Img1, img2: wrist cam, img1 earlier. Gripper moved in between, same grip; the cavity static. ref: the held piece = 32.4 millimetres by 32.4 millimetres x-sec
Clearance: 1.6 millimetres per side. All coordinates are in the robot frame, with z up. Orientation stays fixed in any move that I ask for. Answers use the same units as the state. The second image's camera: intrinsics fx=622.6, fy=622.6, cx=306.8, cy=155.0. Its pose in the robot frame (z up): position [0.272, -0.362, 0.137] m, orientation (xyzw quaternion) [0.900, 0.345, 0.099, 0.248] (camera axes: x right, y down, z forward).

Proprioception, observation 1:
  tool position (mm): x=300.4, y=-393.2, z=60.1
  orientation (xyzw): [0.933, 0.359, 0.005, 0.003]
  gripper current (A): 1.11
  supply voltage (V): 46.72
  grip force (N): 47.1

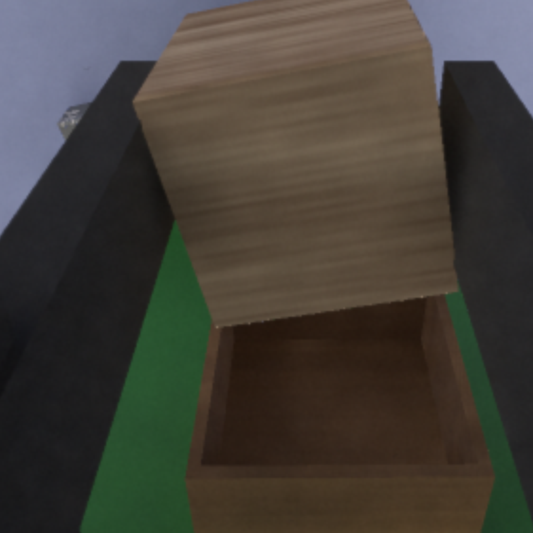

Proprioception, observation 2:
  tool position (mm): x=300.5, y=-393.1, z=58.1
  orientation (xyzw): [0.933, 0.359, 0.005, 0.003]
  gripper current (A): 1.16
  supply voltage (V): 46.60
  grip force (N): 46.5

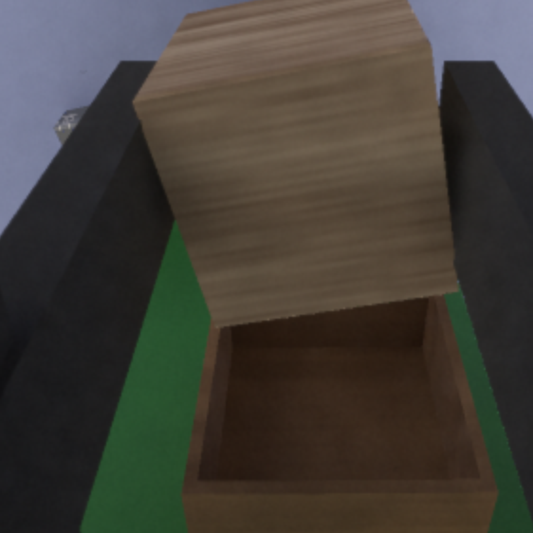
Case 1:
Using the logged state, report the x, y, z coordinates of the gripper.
x=300.5, y=-393.1, z=58.1
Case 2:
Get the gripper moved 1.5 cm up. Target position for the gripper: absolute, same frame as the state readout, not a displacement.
x=300.5, y=-393.1, z=73.1
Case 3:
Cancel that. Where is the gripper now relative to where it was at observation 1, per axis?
x=0.1, y=0.1, z=-2.0
